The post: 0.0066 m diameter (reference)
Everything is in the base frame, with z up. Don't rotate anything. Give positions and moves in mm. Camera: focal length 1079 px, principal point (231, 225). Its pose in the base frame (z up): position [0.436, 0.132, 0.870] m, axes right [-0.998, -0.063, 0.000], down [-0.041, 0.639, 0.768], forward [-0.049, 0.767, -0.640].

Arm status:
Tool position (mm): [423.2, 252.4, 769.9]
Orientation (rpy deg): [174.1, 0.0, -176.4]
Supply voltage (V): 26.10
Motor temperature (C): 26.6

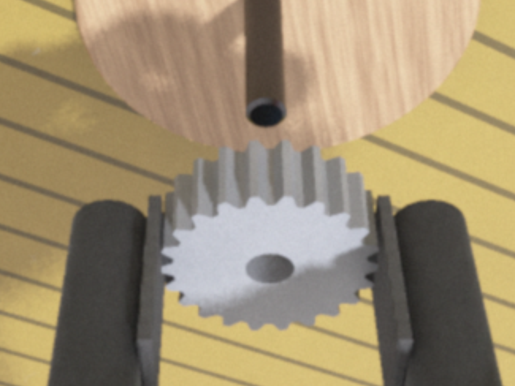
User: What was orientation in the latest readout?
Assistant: [174.1, 0.0, -176.4]

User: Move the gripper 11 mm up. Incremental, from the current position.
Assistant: [0.0, 0.0, 11.0]

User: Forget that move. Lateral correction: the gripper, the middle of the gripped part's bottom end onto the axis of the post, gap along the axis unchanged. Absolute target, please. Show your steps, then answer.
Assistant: Now at [423.2, 252.4, 769.9]
Move by [-0.1, 0.0, 0.0]
x: 423.2 - 0.1 = 423.1
y: 252.4 + 0.0 = 252.4
z: 769.9 + 0.0 = 769.9
=> [423.1, 252.4, 769.9]
